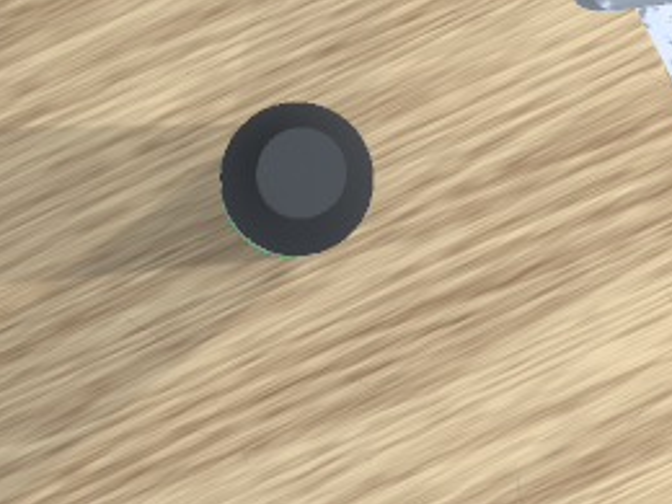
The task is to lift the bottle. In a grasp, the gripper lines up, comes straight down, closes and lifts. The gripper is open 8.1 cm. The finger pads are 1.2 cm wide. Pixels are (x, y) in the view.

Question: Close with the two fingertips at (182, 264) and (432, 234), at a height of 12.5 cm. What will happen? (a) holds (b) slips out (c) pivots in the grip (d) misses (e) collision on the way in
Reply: d
